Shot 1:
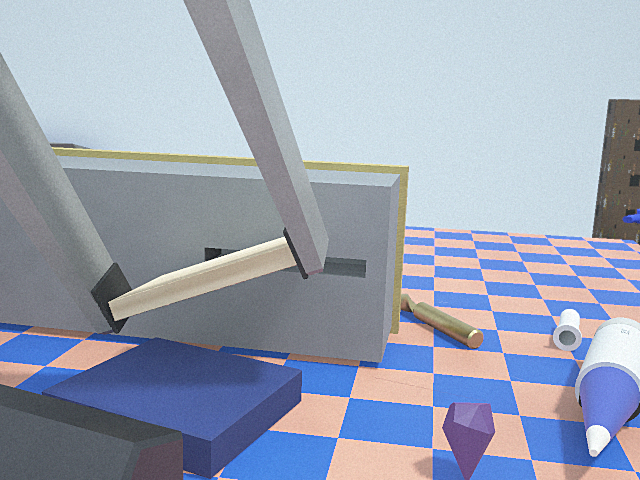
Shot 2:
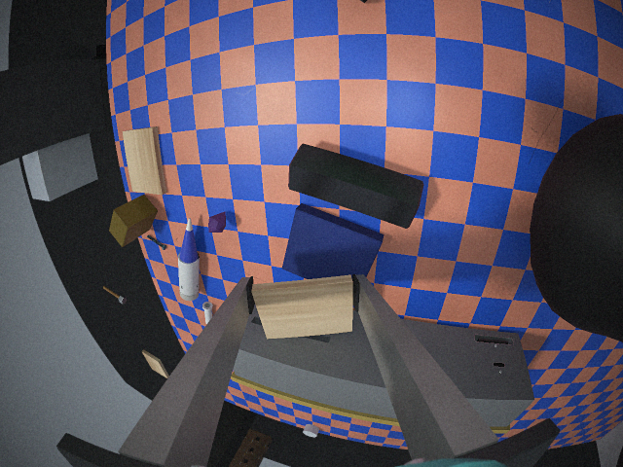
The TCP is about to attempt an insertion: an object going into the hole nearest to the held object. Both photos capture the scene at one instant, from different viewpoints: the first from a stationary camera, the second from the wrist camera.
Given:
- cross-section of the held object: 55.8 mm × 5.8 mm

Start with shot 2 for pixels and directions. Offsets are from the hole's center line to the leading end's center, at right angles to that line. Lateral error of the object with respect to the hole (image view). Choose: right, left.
Right
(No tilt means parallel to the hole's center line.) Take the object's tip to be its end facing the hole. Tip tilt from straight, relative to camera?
3.0° away from the camera.
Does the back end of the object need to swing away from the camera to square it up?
Yes
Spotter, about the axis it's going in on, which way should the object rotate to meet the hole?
Clockwise
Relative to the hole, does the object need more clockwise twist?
Yes.
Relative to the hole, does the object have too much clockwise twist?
No.
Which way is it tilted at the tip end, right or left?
right
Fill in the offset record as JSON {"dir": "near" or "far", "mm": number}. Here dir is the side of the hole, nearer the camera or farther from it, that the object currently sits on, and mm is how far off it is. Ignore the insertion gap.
{"dir": "near", "mm": 6.0}
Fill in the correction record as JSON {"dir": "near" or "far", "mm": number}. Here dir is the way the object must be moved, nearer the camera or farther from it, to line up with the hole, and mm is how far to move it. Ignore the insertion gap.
{"dir": "far", "mm": 6.0}
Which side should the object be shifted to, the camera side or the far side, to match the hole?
The far side, 6.0 mm.
